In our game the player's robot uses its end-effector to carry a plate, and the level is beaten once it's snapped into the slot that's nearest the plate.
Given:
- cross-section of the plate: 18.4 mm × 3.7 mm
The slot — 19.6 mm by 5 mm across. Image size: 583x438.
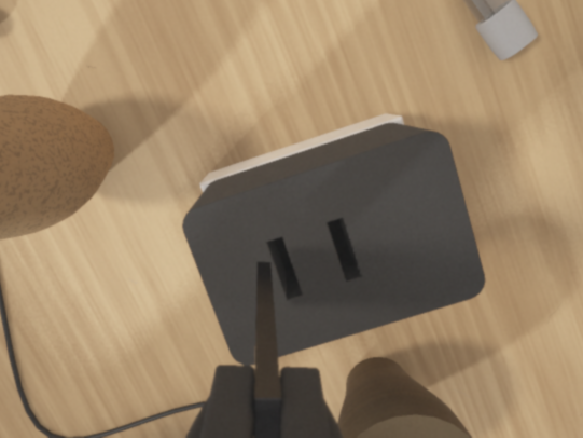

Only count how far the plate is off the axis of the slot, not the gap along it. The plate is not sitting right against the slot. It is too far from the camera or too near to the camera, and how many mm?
Too far from the camera, by 2.0 mm.
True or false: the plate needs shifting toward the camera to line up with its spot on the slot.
True
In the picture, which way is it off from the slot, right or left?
left
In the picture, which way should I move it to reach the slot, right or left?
right
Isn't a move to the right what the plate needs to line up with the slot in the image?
Yes
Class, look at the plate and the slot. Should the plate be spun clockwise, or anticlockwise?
anticlockwise
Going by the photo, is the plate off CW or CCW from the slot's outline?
It's off 20° CW.
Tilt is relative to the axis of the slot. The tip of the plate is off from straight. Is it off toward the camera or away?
away
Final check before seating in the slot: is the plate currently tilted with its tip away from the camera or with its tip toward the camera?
It is tilted with its tip 2° away from the camera.
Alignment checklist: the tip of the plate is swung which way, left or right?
left
